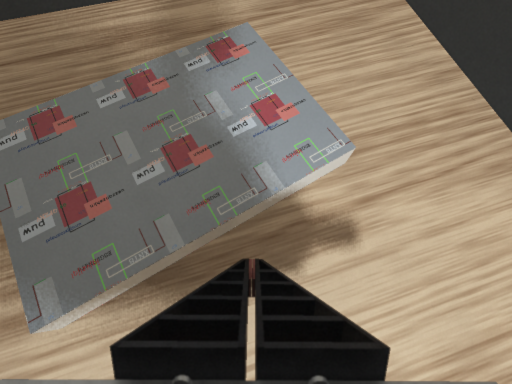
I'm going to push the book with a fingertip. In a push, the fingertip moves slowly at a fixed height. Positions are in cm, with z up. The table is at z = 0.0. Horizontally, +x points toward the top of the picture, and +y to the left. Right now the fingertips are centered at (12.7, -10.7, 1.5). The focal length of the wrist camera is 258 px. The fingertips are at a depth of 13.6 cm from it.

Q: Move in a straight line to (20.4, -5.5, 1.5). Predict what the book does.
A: It slides along with almost no turn.
